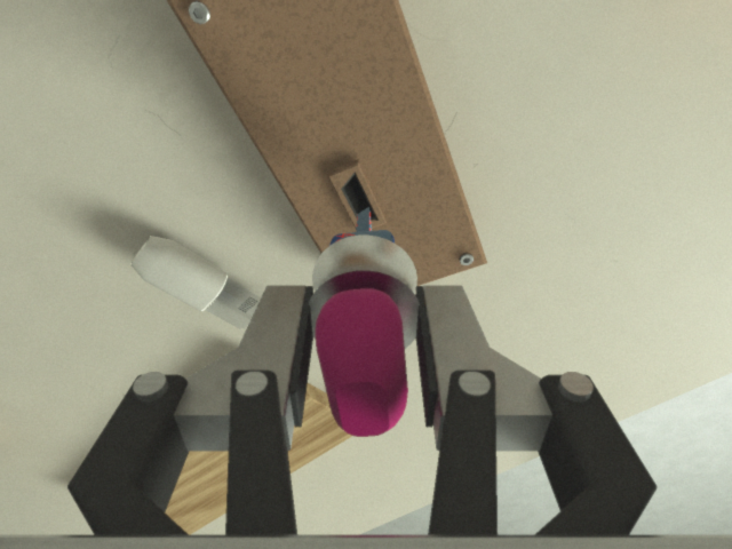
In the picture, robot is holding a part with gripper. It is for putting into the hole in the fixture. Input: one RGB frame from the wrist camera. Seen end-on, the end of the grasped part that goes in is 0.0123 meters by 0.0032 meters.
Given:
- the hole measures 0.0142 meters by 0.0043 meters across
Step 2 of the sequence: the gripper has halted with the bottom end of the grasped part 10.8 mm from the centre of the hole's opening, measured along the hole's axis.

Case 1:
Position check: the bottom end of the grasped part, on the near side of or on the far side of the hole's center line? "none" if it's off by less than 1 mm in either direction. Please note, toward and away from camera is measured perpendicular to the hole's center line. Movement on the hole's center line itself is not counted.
far side
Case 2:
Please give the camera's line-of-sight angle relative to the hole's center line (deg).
30
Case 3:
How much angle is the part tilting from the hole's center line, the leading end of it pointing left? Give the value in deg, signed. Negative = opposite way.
-1
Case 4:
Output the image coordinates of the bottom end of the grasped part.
[365, 228]
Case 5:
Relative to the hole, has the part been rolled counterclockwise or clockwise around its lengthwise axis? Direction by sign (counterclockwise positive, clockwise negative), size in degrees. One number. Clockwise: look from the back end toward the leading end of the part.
-17
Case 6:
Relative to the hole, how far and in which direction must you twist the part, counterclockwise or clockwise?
Twist it 17° counterclockwise.
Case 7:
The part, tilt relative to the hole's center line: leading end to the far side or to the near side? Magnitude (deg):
2 deg to the far side
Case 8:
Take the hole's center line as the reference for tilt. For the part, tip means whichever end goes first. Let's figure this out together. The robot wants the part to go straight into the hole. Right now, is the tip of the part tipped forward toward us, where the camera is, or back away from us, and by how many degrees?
Back away from us, 2 degrees.
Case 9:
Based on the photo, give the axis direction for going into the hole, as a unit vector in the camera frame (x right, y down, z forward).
[-0.02, -0.63, 0.78]
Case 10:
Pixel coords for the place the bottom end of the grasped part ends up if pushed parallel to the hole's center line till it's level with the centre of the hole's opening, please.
[364, 206]
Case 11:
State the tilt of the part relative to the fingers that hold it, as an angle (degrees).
0
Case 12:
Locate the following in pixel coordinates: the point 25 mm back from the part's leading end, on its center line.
[364, 291]
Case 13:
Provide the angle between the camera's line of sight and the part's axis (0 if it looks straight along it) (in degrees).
31
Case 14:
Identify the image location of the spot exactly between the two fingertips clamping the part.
[364, 302]
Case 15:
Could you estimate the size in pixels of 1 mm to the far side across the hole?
3.3
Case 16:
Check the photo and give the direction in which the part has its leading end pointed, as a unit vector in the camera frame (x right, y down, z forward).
[0.00, -0.60, 0.80]
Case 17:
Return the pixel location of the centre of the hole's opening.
[358, 200]
